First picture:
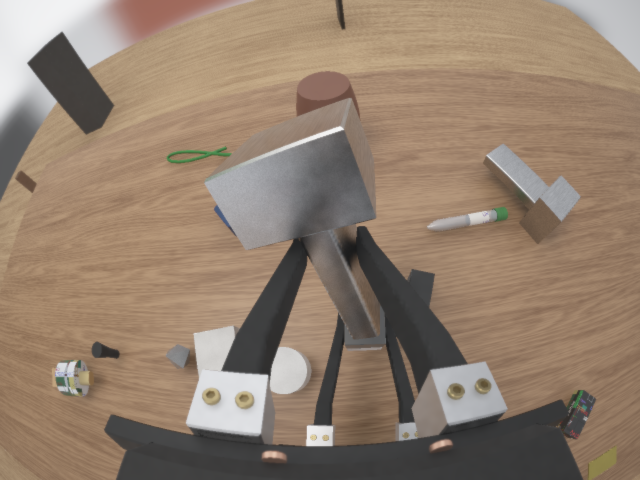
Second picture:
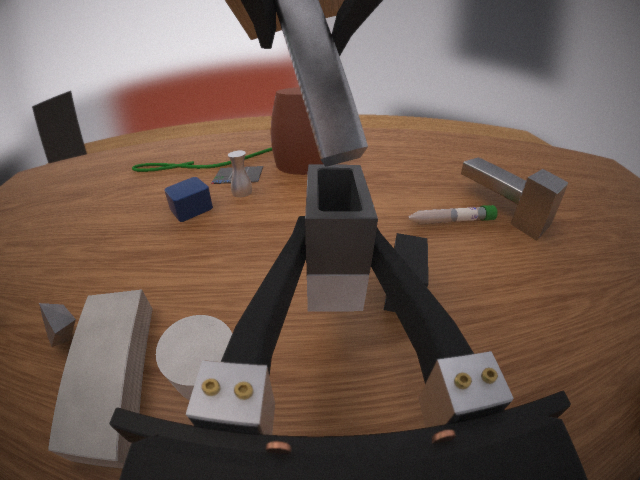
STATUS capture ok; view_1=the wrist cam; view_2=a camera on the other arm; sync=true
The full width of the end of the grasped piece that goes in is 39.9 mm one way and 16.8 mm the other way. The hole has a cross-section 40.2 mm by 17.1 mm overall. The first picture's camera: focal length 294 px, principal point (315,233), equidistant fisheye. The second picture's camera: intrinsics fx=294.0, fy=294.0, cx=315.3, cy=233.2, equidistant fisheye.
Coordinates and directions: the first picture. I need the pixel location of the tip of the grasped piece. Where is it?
(367,311)
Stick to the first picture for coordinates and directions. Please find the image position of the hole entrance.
(364,307)
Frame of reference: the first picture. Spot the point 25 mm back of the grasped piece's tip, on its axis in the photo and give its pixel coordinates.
(355,284)
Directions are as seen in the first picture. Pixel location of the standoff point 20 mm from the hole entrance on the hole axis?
(364,300)
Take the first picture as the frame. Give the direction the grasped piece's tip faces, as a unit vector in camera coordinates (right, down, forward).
[0.38, 0.78, 0.50]
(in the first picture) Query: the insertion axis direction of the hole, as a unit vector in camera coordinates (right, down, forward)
[0.14, 0.45, 0.88]
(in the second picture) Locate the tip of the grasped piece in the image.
(343,158)
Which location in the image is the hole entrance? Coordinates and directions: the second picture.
(337,186)
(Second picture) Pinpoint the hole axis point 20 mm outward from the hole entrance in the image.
(339,143)
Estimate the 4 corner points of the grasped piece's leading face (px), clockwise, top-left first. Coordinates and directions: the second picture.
(319,158), (368,145), (360,157), (325,167)
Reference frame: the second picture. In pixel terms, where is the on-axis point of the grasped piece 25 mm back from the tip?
(326,100)
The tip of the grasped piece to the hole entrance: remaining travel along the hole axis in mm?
16.0 mm
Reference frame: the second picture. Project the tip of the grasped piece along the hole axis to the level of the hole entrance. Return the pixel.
(341,193)
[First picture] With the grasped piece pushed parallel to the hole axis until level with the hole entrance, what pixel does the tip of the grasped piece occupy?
(366,316)
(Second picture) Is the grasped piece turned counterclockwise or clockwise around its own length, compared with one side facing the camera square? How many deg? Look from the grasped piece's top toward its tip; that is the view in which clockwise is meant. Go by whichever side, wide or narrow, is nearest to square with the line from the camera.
Counterclockwise, 2°
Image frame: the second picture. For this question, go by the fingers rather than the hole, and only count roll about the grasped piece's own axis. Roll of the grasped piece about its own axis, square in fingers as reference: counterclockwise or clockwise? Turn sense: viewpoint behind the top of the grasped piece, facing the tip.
Clockwise
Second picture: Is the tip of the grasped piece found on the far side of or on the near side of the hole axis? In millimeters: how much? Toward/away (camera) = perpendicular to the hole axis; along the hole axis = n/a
Near side, 5.9 mm
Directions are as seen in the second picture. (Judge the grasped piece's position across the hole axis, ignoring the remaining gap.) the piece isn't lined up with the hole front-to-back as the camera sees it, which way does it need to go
back, away from the camera
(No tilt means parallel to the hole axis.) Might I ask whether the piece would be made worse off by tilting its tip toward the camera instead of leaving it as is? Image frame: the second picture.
Yes
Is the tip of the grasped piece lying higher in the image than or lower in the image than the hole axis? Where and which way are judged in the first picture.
Lower
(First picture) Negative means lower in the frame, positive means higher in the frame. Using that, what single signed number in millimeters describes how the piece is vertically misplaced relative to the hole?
-6.1 mm
